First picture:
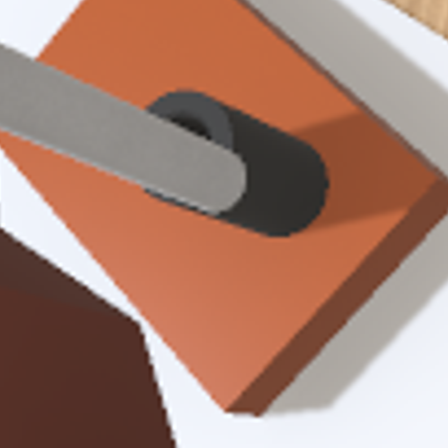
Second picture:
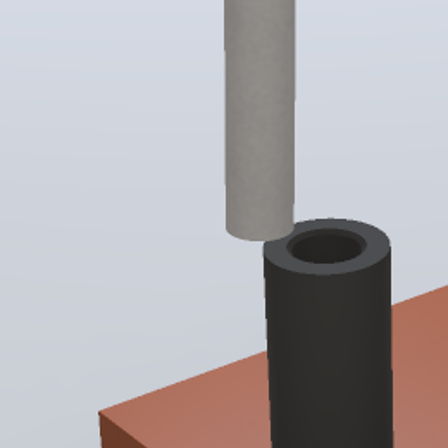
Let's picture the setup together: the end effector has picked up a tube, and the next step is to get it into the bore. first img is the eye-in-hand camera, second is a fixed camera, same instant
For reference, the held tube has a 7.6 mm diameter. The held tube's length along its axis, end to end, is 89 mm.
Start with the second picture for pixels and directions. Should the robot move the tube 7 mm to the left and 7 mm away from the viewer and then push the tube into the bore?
No. That move goes the wrong way. Tilt the tube's back end 2 degrees to the left, pivoting on its tip. Move the tube 7 mm to the right and 7 mm away from the viewer. Then slide it straight in.
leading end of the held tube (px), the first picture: (216, 180)
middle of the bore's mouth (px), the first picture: (179, 146)
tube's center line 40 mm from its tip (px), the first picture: (16, 93)
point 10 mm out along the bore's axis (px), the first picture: (139, 130)
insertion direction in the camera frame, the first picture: [0.62, 0.25, 0.75]
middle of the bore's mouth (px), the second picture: (326, 245)
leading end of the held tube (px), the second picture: (259, 226)
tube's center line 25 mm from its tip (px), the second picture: (259, 13)
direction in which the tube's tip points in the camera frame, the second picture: [0.03, 0.87, 0.49]
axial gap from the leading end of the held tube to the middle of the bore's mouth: 6 mm
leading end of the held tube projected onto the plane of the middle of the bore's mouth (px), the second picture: (261, 276)
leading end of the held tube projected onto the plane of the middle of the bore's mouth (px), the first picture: (240, 189)
